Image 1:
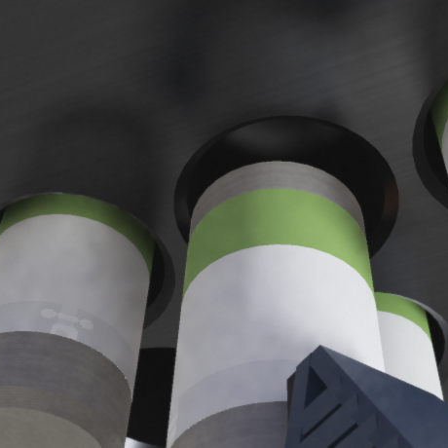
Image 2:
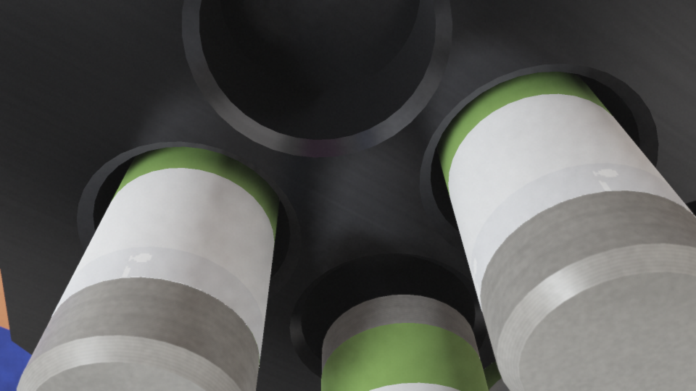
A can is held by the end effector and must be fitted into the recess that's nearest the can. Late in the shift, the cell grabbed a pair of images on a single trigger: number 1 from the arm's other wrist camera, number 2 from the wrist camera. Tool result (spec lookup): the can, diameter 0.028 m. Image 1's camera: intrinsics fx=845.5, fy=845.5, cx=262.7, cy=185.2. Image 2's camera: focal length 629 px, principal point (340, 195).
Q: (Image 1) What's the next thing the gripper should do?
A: It's lined up and straight, so guide it straight in.
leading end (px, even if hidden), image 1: (277, 222)
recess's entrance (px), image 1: (286, 209)
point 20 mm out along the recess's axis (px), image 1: (289, 297)
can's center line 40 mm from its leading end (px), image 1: (280, 429)
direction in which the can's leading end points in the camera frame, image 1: [0.00, -0.62, 0.78]
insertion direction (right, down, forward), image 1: [0.00, -0.62, 0.78]
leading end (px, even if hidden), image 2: (397, 342)
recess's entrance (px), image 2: (388, 330)
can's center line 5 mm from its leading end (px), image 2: (400, 363)
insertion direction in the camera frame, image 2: [-0.01, -0.56, 0.83]
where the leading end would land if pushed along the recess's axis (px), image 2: (396, 333)
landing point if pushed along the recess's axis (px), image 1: (276, 212)
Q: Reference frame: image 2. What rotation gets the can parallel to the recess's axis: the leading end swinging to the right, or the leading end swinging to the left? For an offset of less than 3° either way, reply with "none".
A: none
